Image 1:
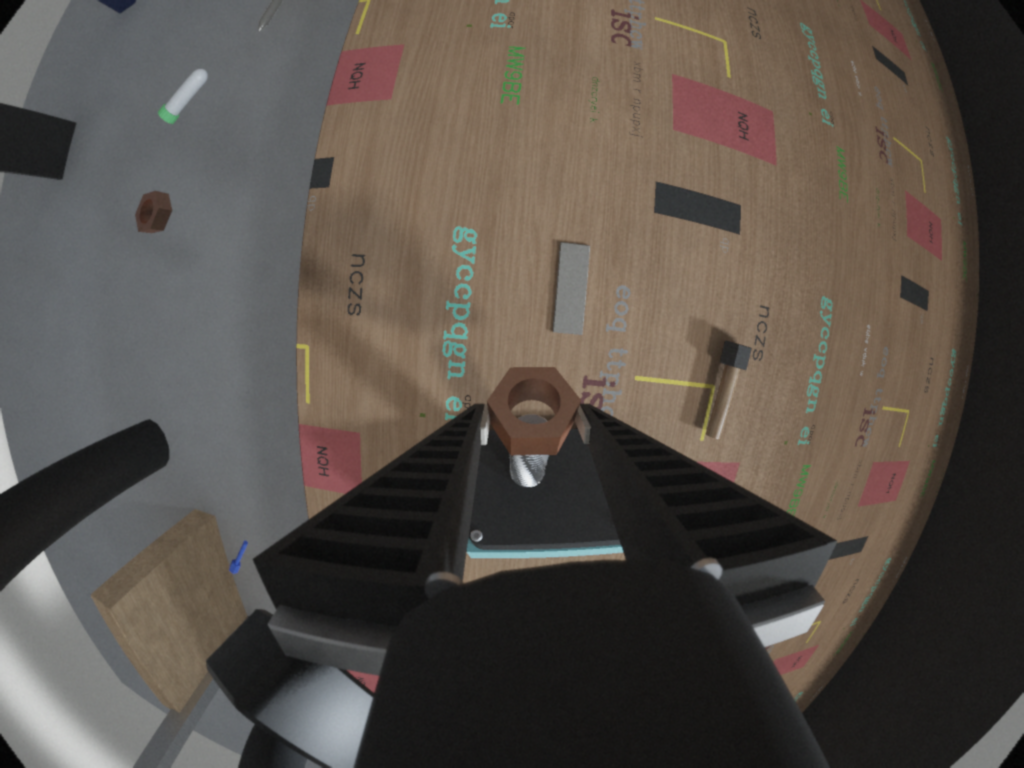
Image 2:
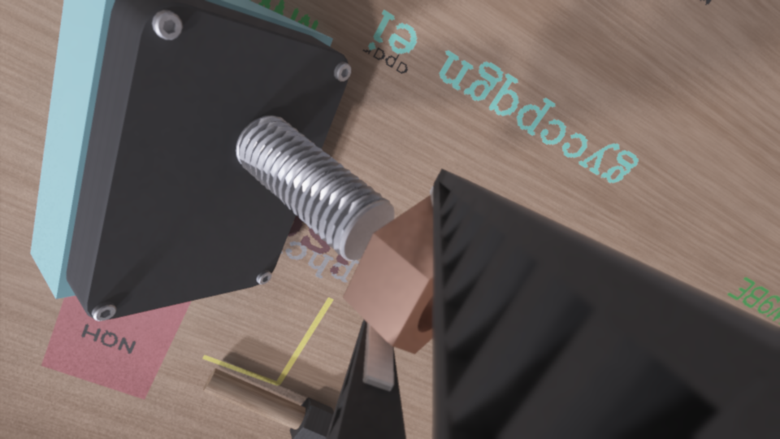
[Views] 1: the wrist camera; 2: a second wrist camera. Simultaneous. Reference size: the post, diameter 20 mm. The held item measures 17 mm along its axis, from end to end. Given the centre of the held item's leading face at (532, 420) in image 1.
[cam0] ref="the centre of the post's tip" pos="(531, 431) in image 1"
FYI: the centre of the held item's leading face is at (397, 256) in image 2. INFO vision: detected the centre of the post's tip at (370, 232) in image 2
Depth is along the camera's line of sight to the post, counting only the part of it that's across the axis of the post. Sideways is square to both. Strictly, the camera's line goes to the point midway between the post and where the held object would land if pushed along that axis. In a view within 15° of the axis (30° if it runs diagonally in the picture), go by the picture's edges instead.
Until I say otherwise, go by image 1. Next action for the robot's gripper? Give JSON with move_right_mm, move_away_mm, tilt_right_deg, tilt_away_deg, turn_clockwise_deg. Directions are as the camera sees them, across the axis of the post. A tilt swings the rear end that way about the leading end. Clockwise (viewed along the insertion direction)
{"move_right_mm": 0.0, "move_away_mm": 0.0, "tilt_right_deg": 0, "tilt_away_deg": 0, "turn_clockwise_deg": 0}
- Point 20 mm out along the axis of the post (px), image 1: (533, 410)
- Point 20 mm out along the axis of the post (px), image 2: (424, 278)
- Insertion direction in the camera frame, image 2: [-0.69, -0.55, 0.47]
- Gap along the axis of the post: 11 mm
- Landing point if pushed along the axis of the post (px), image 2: (370, 232)
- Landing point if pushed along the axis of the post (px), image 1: (531, 432)
